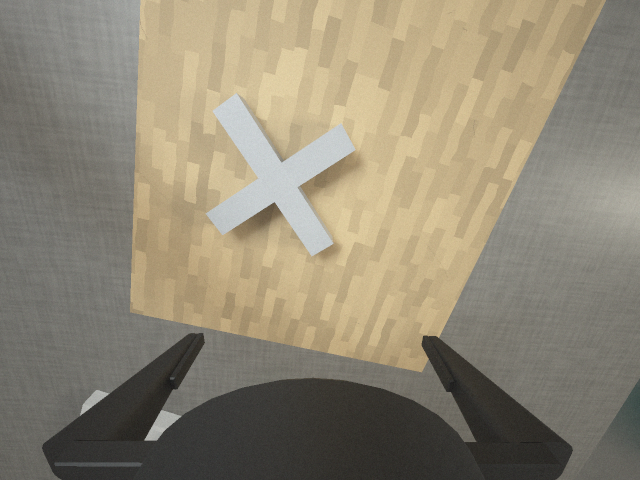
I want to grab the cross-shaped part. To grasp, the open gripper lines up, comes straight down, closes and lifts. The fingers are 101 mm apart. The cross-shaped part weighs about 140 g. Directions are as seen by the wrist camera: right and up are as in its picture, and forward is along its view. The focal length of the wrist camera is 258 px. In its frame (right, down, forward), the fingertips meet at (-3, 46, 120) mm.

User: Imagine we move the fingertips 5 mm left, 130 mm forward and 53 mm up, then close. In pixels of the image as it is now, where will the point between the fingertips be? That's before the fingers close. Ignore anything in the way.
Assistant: (312, 232)

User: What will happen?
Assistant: It swings in the fingers, since they grip too far from its center of mass.

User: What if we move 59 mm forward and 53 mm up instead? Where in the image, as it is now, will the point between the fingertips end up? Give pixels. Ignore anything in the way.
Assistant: (315, 229)

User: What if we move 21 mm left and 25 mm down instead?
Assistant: (267, 393)

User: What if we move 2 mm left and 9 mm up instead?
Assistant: (308, 319)
